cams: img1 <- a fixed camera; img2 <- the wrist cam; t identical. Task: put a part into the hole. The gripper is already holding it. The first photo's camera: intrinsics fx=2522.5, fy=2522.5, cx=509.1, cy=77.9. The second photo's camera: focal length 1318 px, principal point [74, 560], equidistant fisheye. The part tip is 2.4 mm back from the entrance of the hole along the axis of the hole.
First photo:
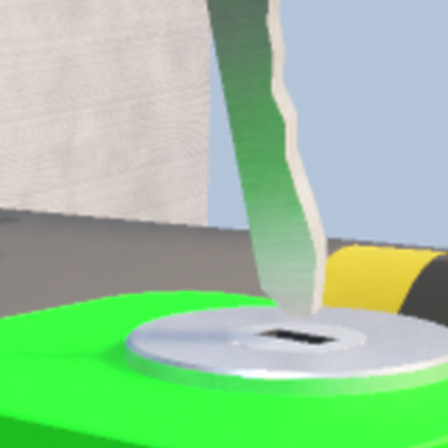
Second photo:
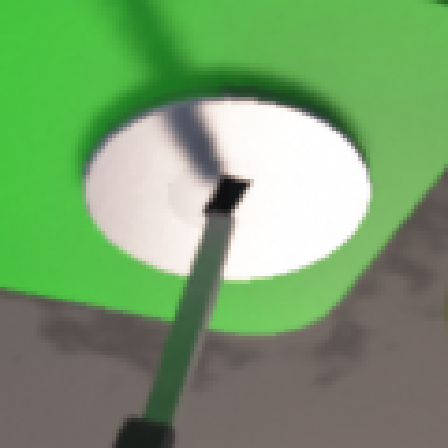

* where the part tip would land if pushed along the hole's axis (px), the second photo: [223, 202]
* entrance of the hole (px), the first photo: [296, 337]

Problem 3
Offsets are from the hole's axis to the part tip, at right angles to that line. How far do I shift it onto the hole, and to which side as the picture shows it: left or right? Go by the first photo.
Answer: 1 mm to the left
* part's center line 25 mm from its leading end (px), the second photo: [168, 401]
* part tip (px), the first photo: [306, 311]

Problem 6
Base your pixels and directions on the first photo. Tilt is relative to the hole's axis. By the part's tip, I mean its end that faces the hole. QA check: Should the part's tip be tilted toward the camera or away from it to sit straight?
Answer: The tip should be tilted 10° toward the camera.
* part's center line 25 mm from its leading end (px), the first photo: [256, 45]

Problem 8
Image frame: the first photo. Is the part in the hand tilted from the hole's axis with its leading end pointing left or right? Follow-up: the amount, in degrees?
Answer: right, 11°

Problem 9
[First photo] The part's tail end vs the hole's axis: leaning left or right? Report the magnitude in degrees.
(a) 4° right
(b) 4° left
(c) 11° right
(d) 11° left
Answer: d
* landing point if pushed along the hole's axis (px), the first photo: [305, 338]
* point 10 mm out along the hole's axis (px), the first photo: [299, 227]

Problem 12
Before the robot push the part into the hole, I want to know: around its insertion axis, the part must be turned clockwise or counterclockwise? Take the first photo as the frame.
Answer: Clockwise

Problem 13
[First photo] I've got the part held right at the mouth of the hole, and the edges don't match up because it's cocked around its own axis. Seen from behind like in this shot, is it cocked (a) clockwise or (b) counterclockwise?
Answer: b
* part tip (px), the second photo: [223, 220]

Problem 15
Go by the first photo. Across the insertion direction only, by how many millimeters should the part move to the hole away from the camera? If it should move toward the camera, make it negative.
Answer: +1 mm
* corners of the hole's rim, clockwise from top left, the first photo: [252, 334], [276, 328], [341, 339], [317, 345]
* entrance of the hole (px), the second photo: [226, 197]
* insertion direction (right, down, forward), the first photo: [-0.03, 0.99, 0.10]
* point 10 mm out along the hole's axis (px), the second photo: [228, 273]
